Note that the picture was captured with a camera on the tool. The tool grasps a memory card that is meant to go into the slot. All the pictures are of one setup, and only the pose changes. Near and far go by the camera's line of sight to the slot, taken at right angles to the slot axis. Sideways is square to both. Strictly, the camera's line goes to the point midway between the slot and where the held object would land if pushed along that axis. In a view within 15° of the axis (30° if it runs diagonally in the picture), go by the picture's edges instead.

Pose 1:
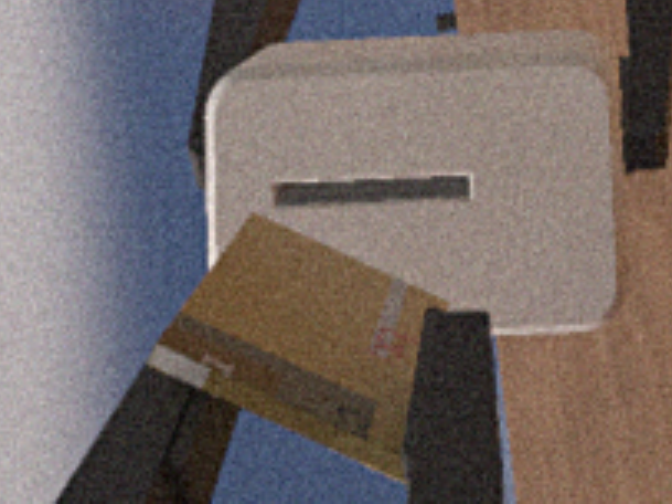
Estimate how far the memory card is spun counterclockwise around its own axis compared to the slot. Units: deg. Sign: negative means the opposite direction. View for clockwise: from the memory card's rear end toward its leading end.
-27

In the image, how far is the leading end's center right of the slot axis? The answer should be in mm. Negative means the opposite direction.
2.0

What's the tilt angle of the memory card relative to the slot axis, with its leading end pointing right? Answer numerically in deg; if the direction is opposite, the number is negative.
-3
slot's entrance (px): (372, 191)
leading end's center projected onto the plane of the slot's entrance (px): (381, 206)
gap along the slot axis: 19.1 mm

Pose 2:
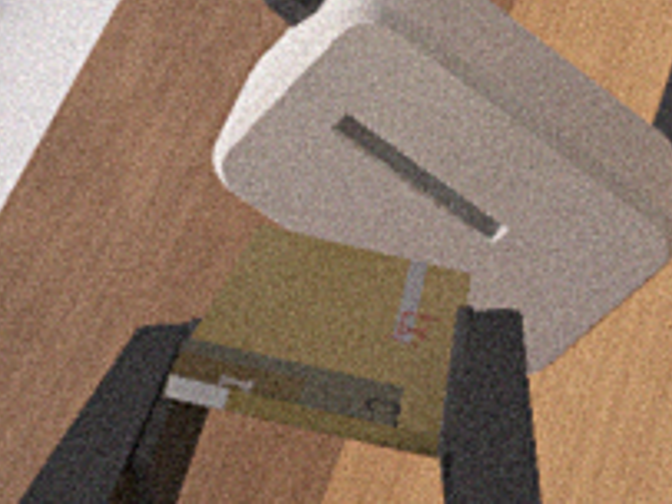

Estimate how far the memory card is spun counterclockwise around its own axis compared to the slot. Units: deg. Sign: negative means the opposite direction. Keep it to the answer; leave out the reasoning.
27

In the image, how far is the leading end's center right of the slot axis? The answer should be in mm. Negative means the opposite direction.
-4.1
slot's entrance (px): (420, 180)
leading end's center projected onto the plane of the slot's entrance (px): (389, 168)
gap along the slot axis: 14.2 mm

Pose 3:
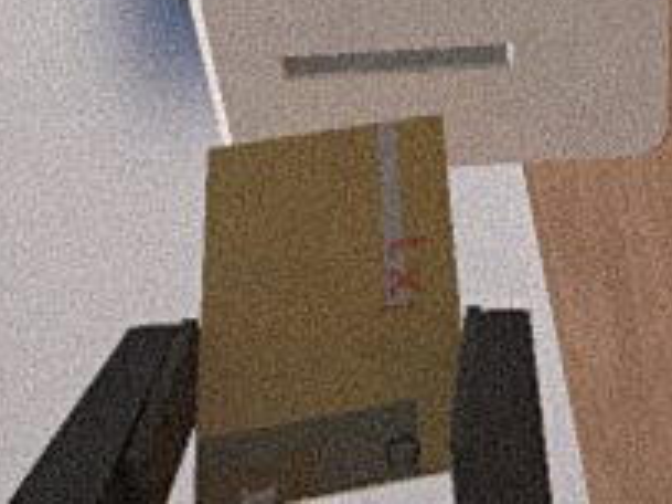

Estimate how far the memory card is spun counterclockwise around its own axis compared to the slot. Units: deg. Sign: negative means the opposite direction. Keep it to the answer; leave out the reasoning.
-2

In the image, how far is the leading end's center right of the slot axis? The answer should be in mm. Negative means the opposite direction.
-6.3

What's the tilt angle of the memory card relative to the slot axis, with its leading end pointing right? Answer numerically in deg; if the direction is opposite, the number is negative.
-11
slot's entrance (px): (397, 62)
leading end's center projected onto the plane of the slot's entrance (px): (339, 68)
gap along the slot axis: 9.2 mm

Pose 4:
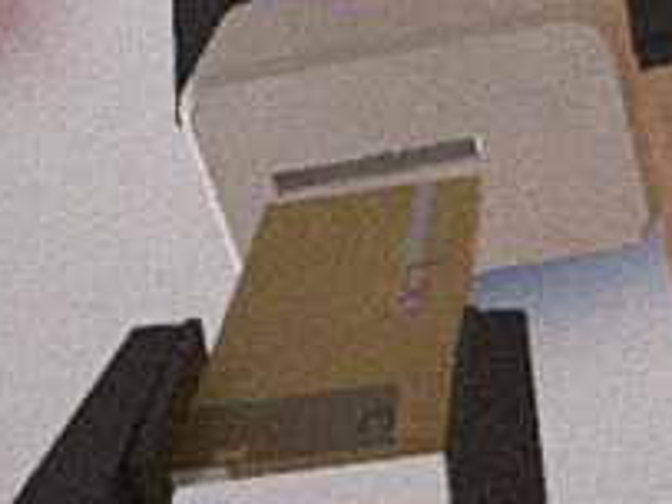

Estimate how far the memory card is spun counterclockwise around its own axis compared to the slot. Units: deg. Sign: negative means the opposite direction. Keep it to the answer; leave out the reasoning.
-3

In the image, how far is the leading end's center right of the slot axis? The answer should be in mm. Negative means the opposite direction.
0.6

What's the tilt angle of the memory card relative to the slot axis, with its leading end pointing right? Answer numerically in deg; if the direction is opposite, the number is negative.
0
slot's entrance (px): (376, 166)
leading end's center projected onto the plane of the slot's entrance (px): (389, 137)
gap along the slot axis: 9.8 mm

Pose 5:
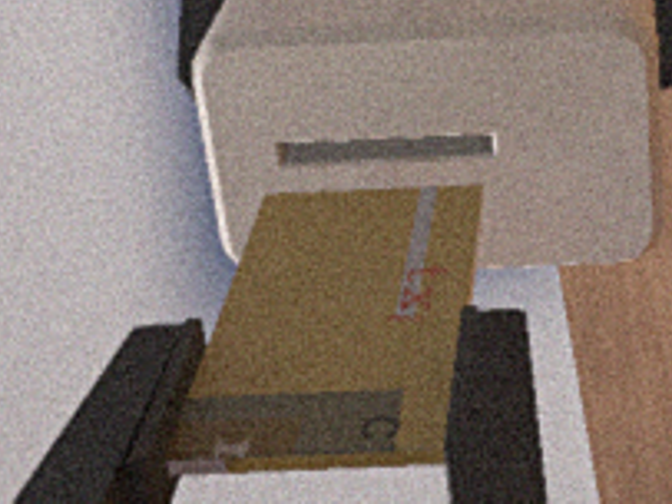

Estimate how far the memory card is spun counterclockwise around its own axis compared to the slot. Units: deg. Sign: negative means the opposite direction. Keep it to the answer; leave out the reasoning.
0

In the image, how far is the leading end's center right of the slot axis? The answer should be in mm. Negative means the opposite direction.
0.0

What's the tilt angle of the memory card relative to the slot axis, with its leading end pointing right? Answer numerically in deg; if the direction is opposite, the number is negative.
0
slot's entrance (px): (386, 150)
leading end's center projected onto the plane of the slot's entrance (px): (386, 150)
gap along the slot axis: 7.4 mm
